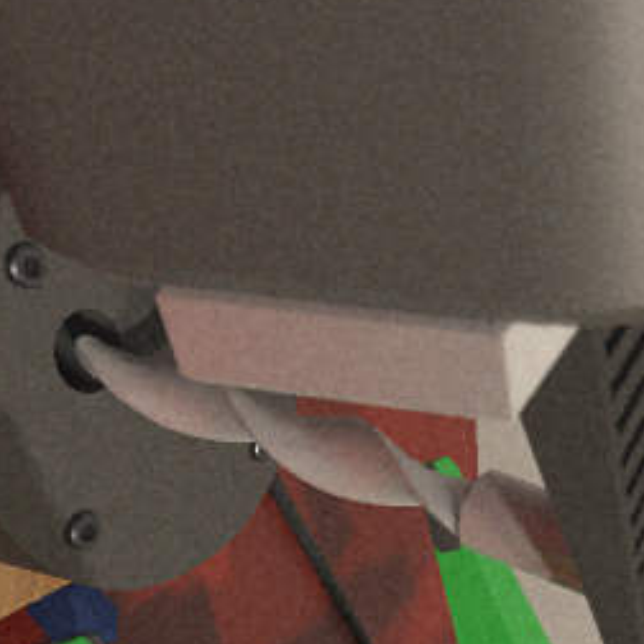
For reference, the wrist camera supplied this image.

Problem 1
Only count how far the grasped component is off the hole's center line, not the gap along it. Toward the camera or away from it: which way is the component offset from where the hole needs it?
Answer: Away
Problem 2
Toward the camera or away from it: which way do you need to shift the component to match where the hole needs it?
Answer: Toward
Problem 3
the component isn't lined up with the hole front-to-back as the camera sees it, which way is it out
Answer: back, away from the camera
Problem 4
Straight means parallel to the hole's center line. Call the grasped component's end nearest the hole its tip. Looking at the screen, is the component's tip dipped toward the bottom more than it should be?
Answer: No
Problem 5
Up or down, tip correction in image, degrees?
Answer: Down 9°
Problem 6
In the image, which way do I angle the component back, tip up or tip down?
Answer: Tip down
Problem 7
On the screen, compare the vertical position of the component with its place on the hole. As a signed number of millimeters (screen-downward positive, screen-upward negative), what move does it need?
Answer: -1.1 mm
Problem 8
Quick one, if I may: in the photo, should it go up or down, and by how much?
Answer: Up, 1.1 mm
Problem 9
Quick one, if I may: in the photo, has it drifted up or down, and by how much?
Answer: Down, 1.1 mm
